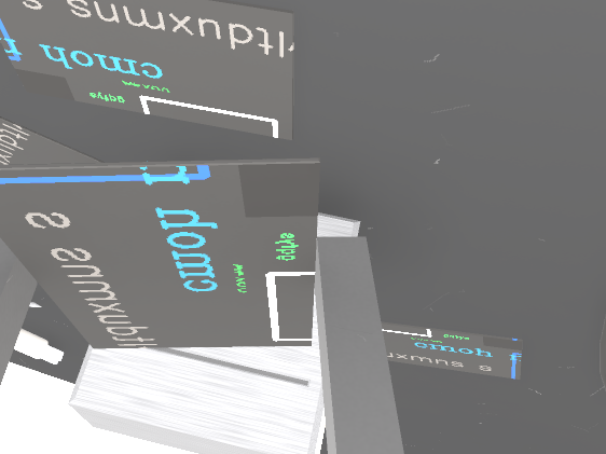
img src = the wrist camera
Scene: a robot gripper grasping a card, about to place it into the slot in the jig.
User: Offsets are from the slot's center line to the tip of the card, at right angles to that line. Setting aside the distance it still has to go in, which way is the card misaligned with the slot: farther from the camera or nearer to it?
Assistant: Nearer
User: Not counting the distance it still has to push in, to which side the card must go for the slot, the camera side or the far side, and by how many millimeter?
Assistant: To the far side, 4.5 mm.
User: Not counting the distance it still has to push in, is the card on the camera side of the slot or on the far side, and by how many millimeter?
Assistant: On the camera side, 4.5 mm.
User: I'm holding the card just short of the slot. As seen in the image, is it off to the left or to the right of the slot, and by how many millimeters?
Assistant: To the left, 2.6 mm
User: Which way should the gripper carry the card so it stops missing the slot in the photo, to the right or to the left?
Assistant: It should carry it to the right.
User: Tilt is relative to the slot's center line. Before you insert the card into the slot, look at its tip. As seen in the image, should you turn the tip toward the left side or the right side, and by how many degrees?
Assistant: The left side, 2 degrees
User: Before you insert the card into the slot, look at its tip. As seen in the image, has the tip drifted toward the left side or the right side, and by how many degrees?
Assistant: The right side, 2 degrees
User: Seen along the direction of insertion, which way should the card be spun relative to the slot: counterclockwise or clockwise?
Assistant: It should be spun clockwise.
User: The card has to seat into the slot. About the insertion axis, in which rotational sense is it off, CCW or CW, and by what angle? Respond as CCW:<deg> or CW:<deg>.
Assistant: CCW:13
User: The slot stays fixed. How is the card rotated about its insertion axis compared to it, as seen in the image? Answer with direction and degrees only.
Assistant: counterclockwise 13 degrees
